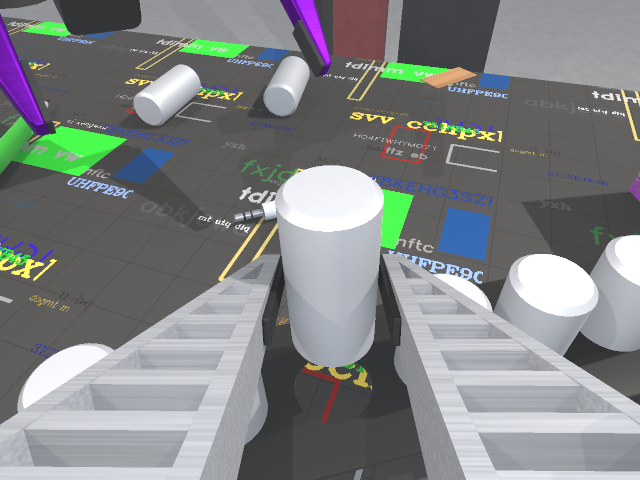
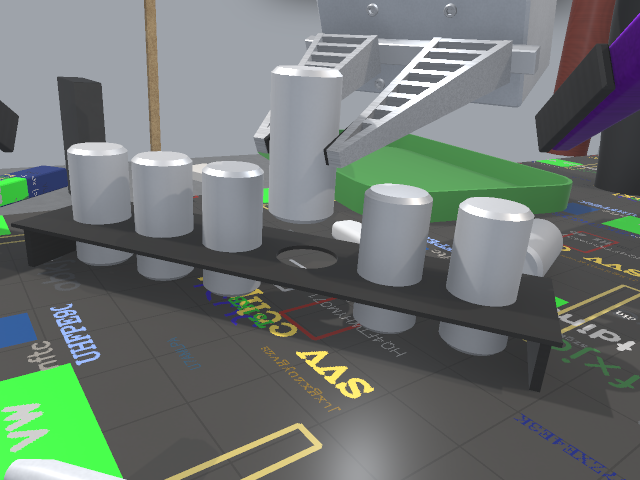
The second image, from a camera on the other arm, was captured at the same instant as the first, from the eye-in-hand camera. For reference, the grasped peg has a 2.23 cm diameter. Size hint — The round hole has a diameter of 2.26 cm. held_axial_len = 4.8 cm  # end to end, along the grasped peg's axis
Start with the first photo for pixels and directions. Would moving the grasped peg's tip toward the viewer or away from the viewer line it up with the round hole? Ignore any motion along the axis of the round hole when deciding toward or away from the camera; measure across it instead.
toward
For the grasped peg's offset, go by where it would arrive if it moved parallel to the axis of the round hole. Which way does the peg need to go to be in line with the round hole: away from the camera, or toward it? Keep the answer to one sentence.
It needs to go toward the camera.
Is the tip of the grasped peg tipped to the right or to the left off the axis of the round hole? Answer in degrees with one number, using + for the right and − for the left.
0.9
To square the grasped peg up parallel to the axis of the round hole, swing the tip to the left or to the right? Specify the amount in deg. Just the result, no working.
0.9° left
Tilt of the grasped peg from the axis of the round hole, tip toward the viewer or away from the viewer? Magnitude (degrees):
2.3° toward
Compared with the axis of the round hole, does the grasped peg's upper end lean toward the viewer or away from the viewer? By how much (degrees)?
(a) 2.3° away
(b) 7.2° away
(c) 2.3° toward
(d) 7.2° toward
a
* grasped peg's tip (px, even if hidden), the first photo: (332, 335)
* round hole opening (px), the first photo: (333, 385)
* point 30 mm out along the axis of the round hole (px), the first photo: (333, 323)
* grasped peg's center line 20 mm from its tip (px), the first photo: (331, 284)
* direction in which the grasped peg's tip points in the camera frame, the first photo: [0.04, 0.76, 0.65]
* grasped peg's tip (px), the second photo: (300, 214)
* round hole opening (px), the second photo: (307, 256)
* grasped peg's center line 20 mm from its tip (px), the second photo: (303, 157)
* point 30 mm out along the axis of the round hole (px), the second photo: (312, 175)
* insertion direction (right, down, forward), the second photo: [-0.07, 0.94, 0.33]
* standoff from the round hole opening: 17.1 mm
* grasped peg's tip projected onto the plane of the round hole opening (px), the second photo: (298, 260)
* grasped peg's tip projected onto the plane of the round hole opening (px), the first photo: (332, 368)
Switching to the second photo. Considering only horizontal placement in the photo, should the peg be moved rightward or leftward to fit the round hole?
It should be moved rightward.
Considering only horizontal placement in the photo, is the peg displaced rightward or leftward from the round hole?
It's displaced leftward.
